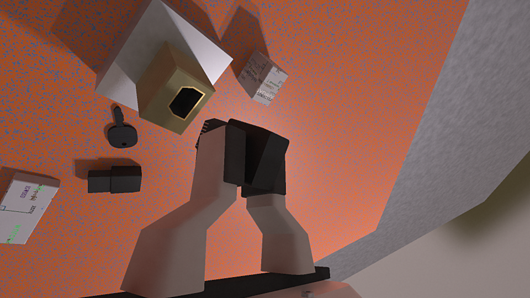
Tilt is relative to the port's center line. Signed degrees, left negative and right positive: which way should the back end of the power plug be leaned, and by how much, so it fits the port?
-25.8°
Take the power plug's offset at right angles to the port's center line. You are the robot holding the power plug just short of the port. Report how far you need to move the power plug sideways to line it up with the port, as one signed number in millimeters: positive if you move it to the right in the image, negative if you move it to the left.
-5.2 mm
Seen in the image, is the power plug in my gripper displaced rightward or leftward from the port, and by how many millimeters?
Rightward, 5.2 mm
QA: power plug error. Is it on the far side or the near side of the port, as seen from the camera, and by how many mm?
Far side, 3.0 mm
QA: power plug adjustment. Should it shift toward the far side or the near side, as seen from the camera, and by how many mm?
Near side, 3.0 mm
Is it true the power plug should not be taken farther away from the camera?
Yes
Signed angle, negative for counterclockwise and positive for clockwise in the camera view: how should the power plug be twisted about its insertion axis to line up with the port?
3.8°
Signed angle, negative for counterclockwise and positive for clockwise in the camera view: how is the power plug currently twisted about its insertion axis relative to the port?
-3.8°
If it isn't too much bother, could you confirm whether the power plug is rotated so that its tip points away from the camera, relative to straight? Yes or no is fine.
Yes
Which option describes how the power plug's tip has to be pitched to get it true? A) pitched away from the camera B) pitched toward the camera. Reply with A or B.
B
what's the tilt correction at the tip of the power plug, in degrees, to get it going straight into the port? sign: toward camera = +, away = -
+10.1°
